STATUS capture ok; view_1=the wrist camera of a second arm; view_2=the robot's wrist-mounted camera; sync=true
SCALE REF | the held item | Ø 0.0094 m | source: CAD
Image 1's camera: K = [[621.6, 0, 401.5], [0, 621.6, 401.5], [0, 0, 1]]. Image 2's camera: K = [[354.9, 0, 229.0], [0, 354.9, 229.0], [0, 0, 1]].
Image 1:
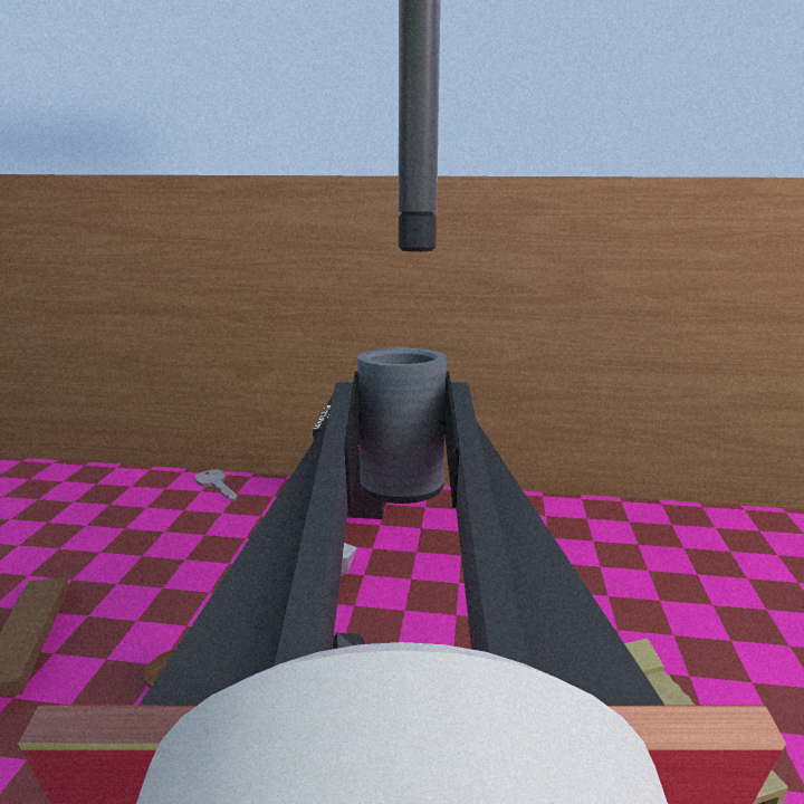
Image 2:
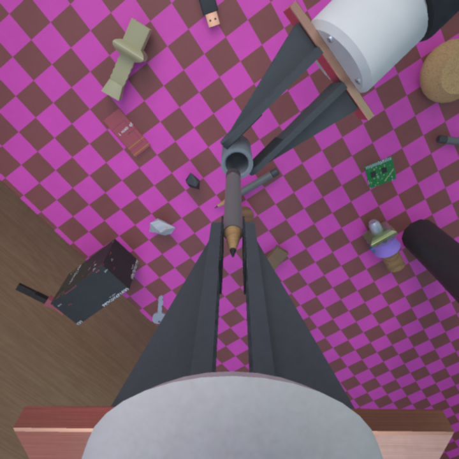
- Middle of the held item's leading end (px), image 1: (417, 251)
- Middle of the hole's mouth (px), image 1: (401, 356)
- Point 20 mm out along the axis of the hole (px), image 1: (401, 277)
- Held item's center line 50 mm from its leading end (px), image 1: (419, 23)
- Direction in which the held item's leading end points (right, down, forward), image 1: [0.00, 0.96, 0.27]
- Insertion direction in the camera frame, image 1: [0.00, 0.96, 0.27]
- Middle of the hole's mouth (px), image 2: (237, 164)
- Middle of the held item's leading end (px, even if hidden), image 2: (233, 174)
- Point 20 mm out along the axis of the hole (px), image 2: (237, 174)
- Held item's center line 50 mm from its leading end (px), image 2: (233, 210)
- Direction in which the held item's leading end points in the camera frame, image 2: [0.01, -0.51, 0.86]
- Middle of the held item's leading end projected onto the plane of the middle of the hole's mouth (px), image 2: (233, 160)
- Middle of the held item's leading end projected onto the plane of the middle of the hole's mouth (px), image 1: (416, 356)
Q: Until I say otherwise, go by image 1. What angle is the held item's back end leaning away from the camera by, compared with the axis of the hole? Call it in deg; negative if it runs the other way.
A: 0
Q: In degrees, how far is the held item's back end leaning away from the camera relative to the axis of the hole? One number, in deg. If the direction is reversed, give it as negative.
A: 0
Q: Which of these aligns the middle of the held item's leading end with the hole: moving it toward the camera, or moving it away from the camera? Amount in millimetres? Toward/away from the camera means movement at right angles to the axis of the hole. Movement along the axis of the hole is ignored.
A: Toward, 0.5 mm
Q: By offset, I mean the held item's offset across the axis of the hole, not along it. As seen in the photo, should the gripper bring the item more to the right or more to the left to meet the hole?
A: It should bring it more to the left.
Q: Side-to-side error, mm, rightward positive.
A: 3.8 mm
